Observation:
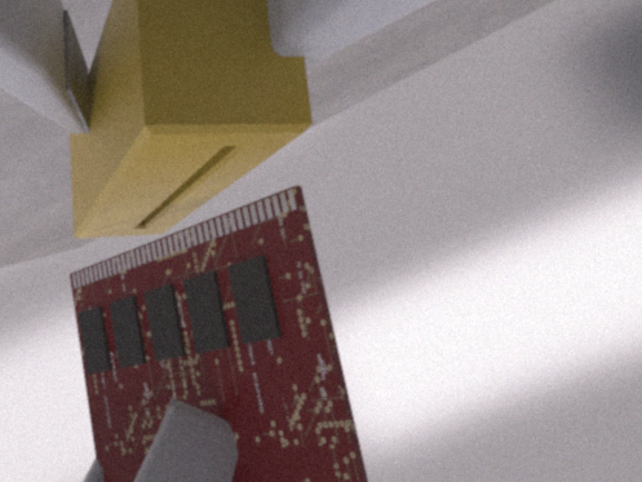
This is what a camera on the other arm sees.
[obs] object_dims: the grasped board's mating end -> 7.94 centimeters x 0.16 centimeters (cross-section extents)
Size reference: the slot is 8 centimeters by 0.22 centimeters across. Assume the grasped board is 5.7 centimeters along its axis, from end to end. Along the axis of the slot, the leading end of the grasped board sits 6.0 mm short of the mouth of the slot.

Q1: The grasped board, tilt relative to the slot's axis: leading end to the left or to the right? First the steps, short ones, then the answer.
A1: Leading end at (165,236)
30 mm back along its center line: (191,383)
If it were straight, that would be at (175,385)
The difference has a component of 15.7 px to the right
At about 4.98 px/mm, that's 15.7 / 4.98 = 3.2 mm
Its tail end leans asin(3.2 / 30) = 6° that way, so its leading end points to the left
=> left
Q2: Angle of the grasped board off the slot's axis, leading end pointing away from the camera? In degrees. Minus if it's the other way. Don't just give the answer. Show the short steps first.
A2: If it were straight, the grasped board would be seen about 83° from end-on
It's seen about 82° from end-on
Its tail end leans 83 - 82 = 1° nearer to the camera, so its leading end points further from the camera
=> +1
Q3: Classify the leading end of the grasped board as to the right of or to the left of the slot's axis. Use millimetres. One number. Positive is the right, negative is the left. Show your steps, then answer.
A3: Leading end at (165,236), slot at (175,197)
Gap along the axis ≈ 6.0 mm
Pushed straight in, it lands at (163,208)
Its miss has a component of 13.2 px to the left
Scale that way ≈ 4.89 px/mm
Offset = 13.2 / 4.89 = 2.7 mm
=> -2.7
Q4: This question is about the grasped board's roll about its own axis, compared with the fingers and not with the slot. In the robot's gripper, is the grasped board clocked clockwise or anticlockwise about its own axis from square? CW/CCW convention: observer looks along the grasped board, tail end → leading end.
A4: clockwise
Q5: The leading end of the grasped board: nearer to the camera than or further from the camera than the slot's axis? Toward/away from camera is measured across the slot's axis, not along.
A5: further
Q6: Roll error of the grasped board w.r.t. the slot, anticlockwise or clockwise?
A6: clockwise
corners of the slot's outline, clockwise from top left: (137,227), (224,149), (239,149), (146,227)
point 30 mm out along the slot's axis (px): (187,355)
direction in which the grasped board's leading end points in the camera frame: [-0.19, -0.95, 0.25]
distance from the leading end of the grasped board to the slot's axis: 12.7 mm
